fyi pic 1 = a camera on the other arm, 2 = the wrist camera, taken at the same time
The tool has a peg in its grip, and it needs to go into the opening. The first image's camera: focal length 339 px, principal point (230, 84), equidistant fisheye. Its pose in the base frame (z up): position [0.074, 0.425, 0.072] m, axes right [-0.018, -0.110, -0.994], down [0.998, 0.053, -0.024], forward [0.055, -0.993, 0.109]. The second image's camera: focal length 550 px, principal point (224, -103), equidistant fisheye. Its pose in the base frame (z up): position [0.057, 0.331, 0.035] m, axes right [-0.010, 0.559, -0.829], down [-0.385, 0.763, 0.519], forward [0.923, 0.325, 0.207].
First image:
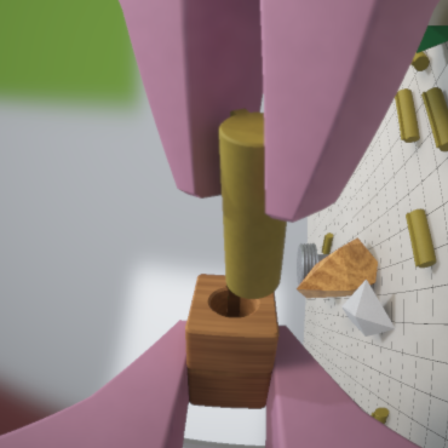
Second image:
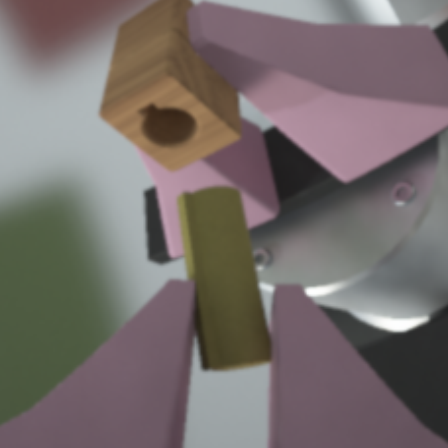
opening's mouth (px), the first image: (233, 301)
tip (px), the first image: (253, 278)
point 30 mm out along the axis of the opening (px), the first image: (242, 136)
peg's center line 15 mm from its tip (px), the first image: (255, 200)
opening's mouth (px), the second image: (170, 128)
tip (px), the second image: (212, 196)
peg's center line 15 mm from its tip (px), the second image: (230, 296)
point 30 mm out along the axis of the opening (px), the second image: (159, 309)
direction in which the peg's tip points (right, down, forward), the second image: [-0.16, -0.58, 0.80]
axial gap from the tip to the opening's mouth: 10.2 mm
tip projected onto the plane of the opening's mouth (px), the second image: (212, 144)
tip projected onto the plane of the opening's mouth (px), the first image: (248, 327)
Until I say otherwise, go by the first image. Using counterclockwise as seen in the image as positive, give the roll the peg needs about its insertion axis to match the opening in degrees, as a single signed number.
-24
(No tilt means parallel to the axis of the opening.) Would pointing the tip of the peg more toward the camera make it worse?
No
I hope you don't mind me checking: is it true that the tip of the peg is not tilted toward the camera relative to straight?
Yes
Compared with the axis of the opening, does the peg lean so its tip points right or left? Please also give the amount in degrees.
2 deg right
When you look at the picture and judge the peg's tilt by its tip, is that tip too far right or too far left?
The tip is too far right.
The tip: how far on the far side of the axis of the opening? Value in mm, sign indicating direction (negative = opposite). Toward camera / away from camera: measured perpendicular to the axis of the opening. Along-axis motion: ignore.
-6.6
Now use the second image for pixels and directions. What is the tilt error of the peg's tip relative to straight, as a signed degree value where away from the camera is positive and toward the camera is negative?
-14°
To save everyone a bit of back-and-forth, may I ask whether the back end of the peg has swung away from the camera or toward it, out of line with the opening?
Away
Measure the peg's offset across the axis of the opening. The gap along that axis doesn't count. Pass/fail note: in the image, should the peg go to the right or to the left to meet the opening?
To the left
